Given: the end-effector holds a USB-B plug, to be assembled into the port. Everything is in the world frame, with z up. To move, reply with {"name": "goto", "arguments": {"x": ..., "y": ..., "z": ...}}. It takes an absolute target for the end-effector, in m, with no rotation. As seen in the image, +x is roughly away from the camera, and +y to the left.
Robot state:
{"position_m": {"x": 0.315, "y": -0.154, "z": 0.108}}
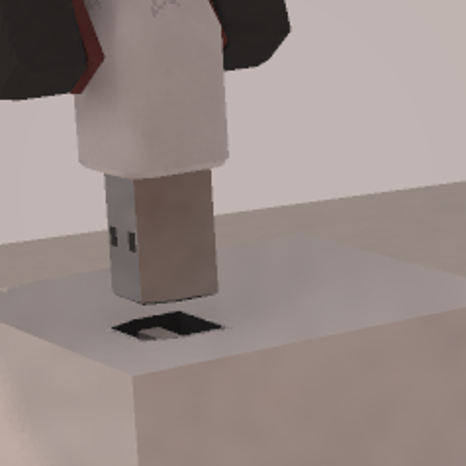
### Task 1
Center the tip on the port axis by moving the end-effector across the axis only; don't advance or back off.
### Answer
{"name": "goto", "arguments": {"x": 0.315, "y": -0.154, "z": 0.108}}
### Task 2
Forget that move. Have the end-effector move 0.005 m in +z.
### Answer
{"name": "goto", "arguments": {"x": 0.315, "y": -0.154, "z": 0.113}}
